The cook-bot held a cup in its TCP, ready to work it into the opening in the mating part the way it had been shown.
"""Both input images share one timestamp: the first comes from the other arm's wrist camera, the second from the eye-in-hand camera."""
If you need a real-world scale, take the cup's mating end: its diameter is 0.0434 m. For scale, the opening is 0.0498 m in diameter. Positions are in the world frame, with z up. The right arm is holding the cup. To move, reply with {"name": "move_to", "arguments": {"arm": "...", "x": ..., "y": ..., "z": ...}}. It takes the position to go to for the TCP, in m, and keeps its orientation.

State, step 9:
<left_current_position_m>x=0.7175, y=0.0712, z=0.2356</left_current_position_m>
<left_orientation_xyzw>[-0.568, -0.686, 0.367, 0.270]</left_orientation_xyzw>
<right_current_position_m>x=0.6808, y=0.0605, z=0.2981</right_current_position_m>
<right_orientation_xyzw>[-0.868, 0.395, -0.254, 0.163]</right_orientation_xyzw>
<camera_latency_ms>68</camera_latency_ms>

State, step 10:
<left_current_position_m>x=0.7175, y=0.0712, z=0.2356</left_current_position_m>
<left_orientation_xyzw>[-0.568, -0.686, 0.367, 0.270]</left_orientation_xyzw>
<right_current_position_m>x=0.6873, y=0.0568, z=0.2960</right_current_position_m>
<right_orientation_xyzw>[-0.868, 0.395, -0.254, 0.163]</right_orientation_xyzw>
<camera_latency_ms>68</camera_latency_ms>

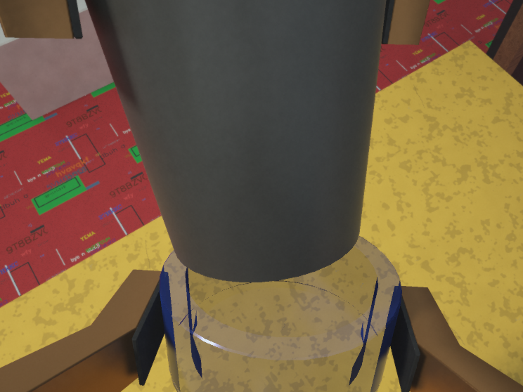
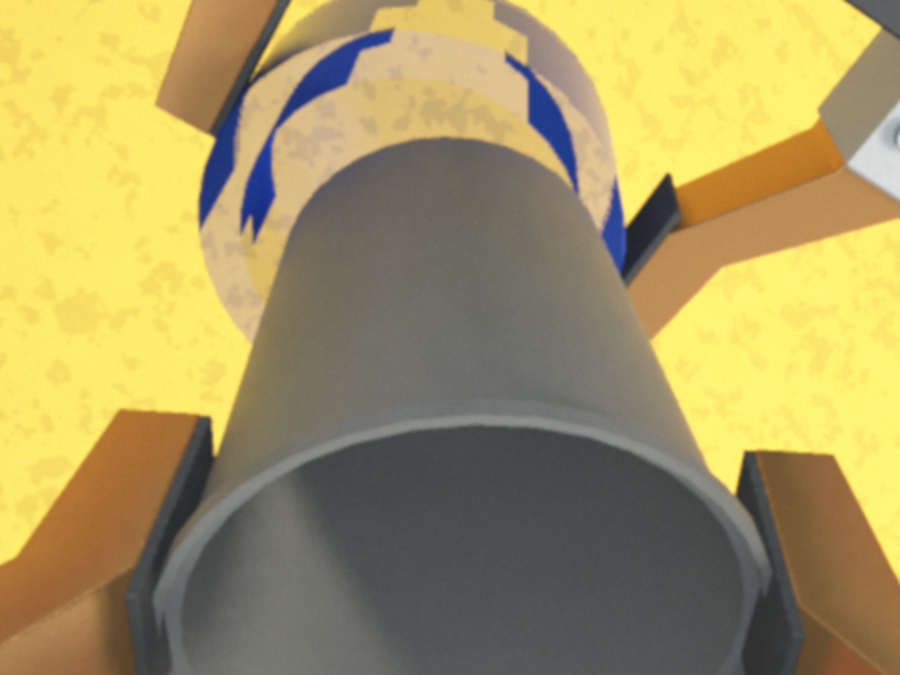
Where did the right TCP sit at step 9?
x=0.6808, y=0.0605, z=0.2981
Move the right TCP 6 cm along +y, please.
{"name": "move_to", "arguments": {"arm": "right", "x": 0.6873, "y": 0.1168, "z": 0.2960}}
